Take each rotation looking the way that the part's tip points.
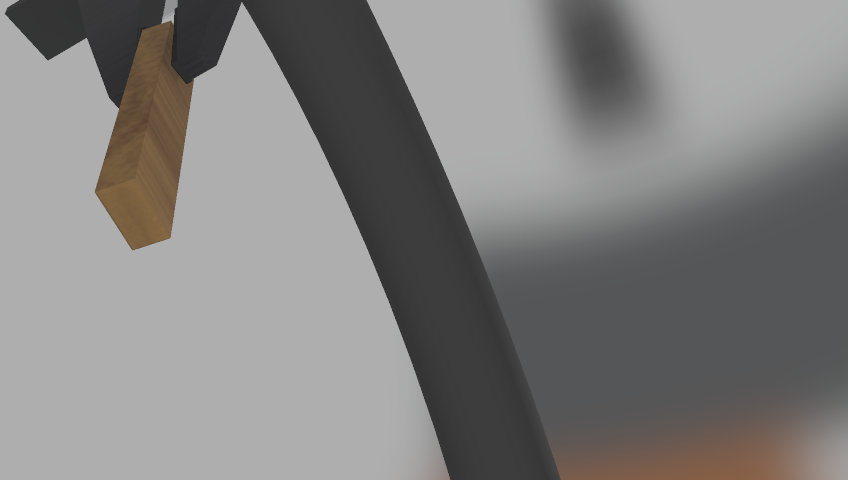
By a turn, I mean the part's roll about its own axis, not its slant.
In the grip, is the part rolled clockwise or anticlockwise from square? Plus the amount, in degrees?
Anticlockwise, 11°
